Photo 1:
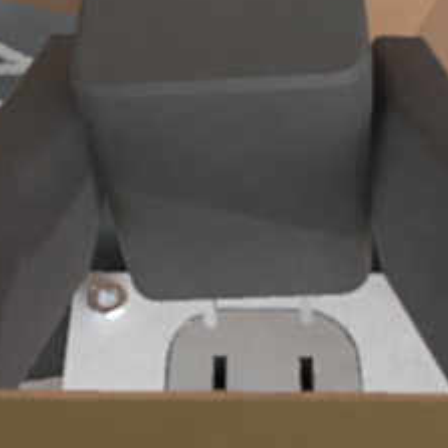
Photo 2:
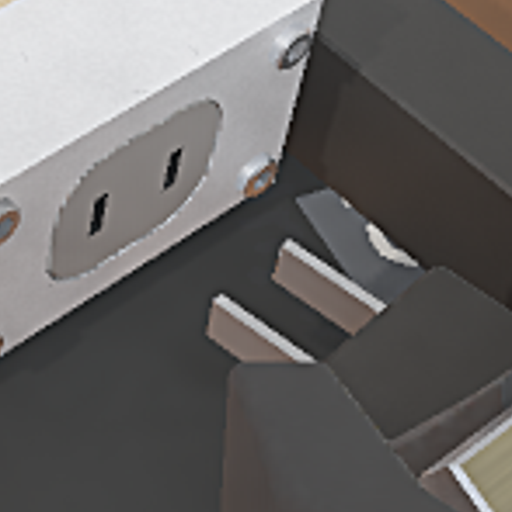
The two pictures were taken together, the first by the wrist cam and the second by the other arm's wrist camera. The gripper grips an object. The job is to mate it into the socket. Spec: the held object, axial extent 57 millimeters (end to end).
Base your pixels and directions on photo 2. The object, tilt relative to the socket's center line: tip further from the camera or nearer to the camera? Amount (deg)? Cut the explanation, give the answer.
1 degree nearer
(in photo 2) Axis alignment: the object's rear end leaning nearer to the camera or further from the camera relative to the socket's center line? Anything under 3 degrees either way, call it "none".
none
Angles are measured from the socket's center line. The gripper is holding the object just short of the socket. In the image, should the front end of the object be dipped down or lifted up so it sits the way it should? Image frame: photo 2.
up
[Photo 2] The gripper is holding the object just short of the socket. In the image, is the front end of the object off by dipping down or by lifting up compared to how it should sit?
down
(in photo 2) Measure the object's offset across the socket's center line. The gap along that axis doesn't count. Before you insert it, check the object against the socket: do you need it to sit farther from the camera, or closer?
Closer
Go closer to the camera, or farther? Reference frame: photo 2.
Closer.
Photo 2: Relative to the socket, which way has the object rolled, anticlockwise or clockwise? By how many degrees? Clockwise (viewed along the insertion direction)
0 degrees
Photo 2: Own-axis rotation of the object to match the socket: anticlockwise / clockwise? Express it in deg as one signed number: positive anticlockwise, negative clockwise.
0
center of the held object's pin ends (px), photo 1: [259, 304]
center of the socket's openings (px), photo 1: [263, 378]
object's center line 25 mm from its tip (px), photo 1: [244, 202]
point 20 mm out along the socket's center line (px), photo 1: [266, 306]
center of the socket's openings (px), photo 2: [135, 191]
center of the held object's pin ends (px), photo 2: [246, 285]
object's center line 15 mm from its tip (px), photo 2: [346, 356]
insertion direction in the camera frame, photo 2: [-0.63, -0.60, 0.49]
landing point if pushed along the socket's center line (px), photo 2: [139, 194]
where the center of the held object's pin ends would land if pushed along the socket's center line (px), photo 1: [257, 371]
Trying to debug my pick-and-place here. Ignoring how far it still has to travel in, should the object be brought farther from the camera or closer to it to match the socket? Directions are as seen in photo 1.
Closer
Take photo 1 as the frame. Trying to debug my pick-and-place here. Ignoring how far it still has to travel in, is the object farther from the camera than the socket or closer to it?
Farther
